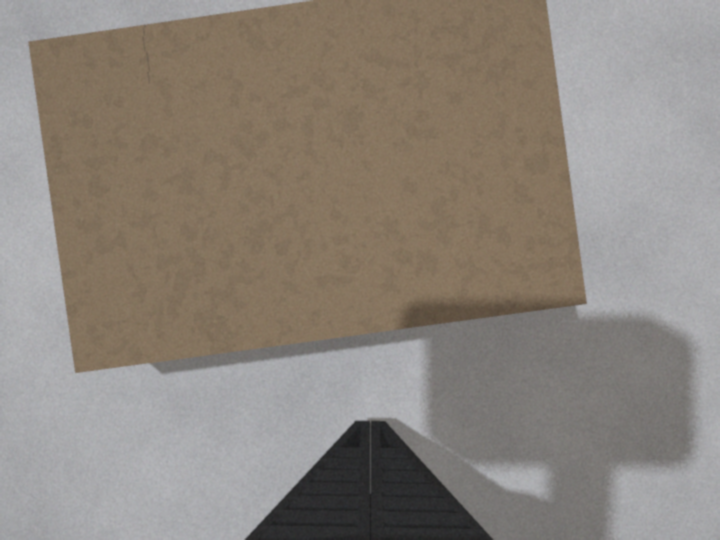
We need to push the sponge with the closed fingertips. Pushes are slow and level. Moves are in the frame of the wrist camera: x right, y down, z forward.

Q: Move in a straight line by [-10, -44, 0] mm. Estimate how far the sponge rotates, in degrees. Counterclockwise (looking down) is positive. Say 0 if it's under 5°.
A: 0

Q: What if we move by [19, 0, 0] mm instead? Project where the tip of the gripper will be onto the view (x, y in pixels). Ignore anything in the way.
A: [452, 432]

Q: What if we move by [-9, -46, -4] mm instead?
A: [332, 235]
